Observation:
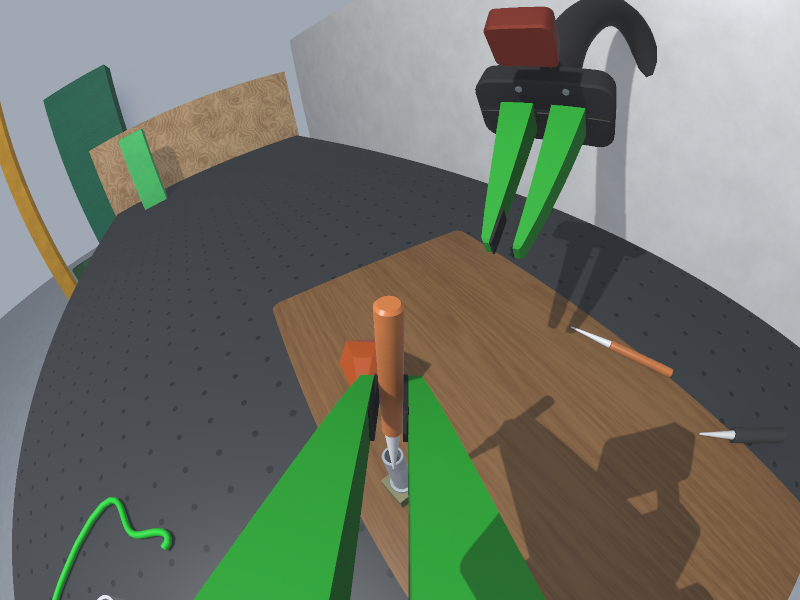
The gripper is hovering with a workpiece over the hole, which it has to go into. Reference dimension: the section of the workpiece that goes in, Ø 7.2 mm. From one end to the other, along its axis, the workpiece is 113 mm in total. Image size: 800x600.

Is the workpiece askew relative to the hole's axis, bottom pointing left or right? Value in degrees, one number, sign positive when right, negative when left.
-7
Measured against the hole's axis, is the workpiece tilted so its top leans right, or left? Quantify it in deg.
Right, 7°
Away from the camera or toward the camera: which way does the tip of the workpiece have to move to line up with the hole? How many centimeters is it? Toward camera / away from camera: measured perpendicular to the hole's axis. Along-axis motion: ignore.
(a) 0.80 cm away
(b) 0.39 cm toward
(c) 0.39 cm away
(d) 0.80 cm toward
a
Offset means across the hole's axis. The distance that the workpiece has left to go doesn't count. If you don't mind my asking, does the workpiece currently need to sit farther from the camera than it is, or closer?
farther
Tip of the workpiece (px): x=393, y=467
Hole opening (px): x=392, y=455
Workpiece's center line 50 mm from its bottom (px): x=392, y=422
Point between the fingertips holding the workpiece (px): x=391, y=387
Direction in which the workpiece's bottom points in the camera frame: [0.00, 0.78, 0.63]
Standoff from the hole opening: 0.15 cm
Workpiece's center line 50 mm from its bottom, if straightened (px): x=376, y=424
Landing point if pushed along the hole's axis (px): x=394, y=468
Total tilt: 7°
